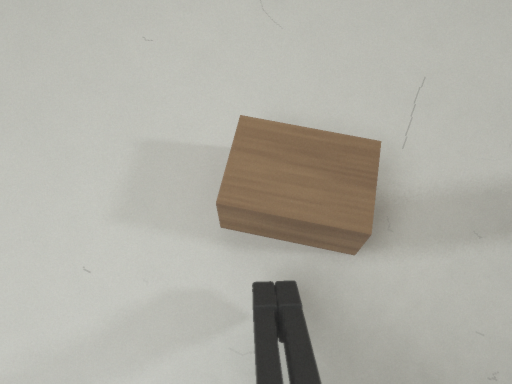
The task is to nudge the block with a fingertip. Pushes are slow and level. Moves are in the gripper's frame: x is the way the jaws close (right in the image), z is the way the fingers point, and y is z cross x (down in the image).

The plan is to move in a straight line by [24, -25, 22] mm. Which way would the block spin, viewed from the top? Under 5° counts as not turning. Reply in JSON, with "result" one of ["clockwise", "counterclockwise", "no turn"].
{"result": "counterclockwise"}

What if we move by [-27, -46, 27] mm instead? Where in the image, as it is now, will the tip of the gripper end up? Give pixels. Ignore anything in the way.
[204, 167]

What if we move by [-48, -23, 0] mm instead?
[143, 248]
